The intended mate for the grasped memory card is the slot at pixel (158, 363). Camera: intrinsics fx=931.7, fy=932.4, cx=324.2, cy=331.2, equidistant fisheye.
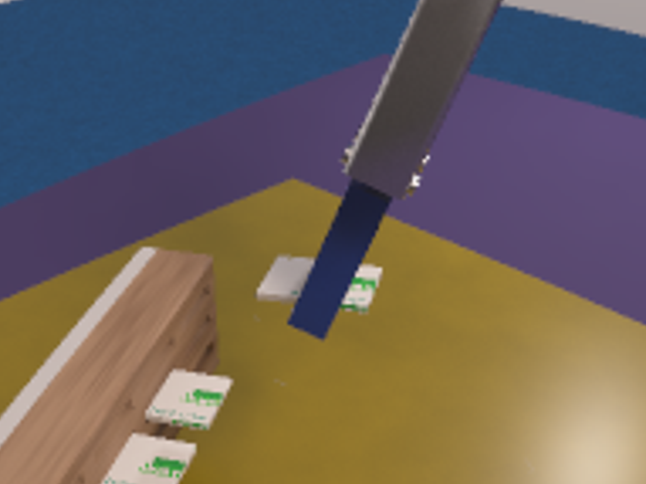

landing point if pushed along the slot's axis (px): (171, 264)
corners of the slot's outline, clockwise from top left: (173, 335), (174, 346), (142, 394), (141, 382)

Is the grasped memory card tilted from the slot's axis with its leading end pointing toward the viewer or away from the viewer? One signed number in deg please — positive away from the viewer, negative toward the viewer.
0
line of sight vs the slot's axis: 69°
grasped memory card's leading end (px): (267, 276)
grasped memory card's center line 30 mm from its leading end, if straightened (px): (367, 288)
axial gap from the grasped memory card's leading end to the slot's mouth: 30.3 mm
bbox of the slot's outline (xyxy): [141, 335, 174, 394]

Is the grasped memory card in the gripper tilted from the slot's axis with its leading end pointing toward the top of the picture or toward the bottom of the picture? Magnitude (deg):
0°

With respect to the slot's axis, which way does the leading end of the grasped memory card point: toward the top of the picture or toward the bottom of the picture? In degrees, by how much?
0°
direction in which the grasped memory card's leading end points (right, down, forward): [-0.97, -0.13, 0.19]

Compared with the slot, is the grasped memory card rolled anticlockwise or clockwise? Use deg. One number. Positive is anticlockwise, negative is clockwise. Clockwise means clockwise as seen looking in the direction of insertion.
-1
